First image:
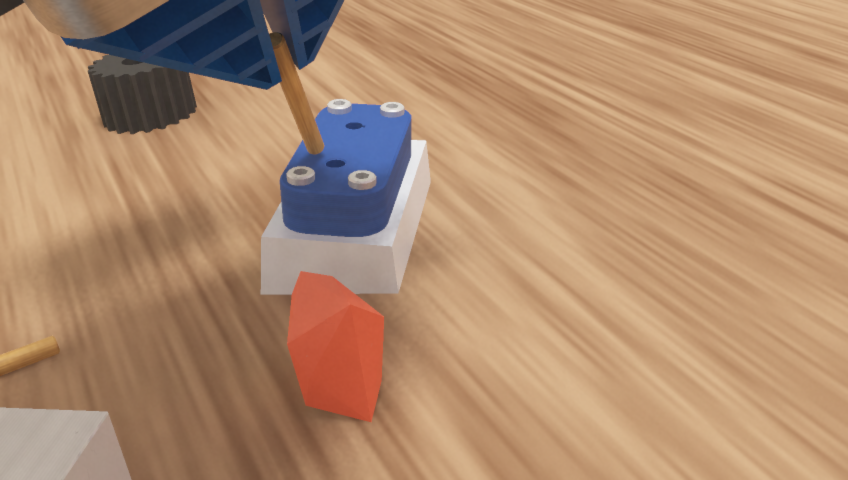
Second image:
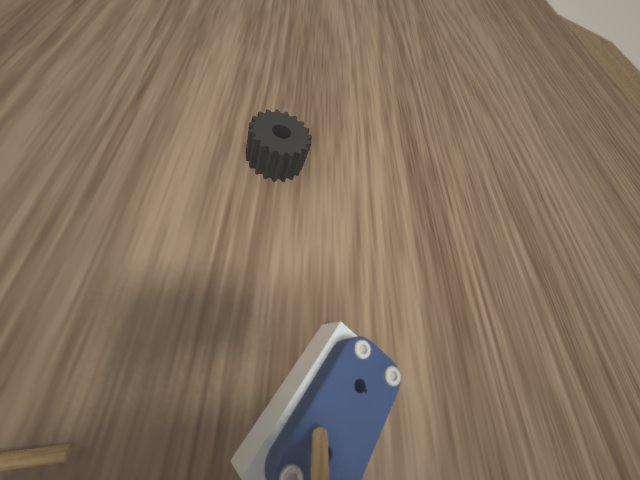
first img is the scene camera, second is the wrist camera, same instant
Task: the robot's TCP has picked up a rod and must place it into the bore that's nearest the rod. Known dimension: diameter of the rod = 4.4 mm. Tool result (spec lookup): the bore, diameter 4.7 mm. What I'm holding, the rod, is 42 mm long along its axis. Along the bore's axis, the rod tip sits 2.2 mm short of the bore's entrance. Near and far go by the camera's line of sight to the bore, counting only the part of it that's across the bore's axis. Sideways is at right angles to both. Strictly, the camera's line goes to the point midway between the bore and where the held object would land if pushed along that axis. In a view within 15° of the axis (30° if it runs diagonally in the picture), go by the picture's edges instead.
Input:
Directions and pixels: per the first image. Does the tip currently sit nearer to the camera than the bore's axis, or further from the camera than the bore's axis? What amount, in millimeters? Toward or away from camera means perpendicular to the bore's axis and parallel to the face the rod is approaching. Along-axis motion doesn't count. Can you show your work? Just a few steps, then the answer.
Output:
The first image: tip at (315, 147), bore at (335, 162)
The second image: tip at (320, 433), bore at (325, 454)
Let g be the gap along the axis, d the offset away from the first image's camera, and s the offset to the right in the first image
s ≈ -4.6 mm
In the first image it looks 3.9 mm out along the axis: 0.9 g + 0.44 d = 3.9
In the second image it looks -3.8 mm across the axis (down is positive): -0.99 d - 0.12 s = -3.8
Solving: g = 2.2 mm, d = 4.4 mm
Answer: further, 4.4 mm
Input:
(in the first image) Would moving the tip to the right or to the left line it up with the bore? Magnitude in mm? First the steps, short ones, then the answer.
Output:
Tip at (315, 147), bore at (335, 162)
Gap along the axis ≈ 2.2 mm
Pushed straight in, it lands at (316, 155)
Its miss has a component of 18.8 px to the left
Scale that way ≈ 4.13 px/mm
Offset = 18.8 / 4.13 = 4.6 mm
Answer: right, 4.6 mm
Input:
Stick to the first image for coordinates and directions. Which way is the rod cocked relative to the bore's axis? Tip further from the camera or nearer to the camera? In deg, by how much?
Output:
further, 32°
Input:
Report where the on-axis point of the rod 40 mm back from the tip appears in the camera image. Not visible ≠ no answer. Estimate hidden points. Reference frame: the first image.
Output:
(275, 44)
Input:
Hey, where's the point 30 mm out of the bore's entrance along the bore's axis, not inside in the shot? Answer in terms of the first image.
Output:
(329, 42)
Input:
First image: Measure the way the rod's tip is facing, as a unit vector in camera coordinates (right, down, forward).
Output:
[0.10, 0.44, 0.89]
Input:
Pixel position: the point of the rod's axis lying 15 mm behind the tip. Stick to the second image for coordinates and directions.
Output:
(320, 476)
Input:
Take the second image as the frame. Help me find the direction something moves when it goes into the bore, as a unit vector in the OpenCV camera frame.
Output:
[-0.39, 0.40, 0.83]
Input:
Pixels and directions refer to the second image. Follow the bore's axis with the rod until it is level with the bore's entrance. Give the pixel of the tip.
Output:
(317, 432)
